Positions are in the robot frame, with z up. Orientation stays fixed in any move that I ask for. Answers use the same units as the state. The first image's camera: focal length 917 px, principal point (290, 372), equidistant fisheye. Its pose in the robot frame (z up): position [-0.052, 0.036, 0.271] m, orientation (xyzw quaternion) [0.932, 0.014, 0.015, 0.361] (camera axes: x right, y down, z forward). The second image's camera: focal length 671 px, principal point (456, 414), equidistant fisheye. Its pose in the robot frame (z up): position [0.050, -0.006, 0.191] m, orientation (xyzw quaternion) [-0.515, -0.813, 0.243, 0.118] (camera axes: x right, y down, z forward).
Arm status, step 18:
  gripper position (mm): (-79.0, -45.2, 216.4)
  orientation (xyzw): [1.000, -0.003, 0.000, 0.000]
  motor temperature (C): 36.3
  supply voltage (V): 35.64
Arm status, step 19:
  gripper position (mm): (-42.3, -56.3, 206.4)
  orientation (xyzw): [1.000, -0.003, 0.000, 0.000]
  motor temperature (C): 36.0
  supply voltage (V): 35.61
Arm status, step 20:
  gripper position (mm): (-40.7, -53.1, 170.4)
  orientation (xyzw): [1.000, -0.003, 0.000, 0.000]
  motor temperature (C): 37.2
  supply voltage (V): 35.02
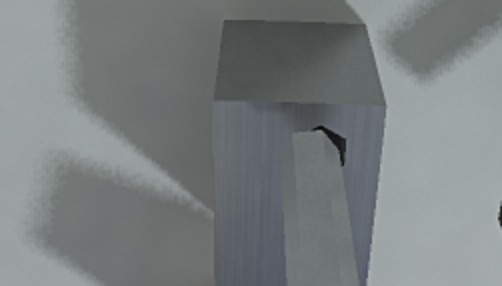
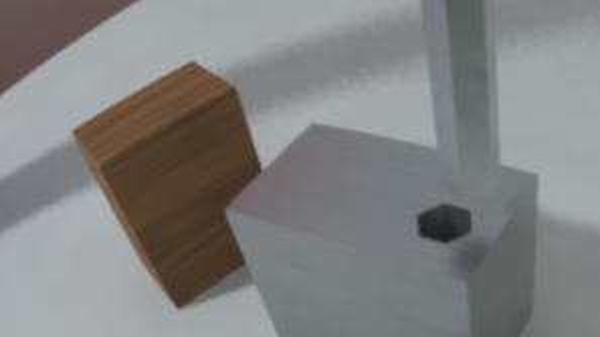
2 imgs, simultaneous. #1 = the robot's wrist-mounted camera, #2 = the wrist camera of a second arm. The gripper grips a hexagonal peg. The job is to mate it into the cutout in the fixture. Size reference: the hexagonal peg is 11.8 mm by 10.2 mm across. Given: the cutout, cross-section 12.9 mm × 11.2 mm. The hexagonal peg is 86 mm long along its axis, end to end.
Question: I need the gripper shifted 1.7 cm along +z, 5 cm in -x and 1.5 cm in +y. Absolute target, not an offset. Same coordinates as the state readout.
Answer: (-90.7, -38.1, 187.4)

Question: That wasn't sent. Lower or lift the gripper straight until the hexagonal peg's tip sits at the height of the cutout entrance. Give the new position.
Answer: (-40.7, -53.1, 159.8)

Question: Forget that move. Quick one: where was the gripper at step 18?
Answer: (-79.0, -45.2, 216.4)
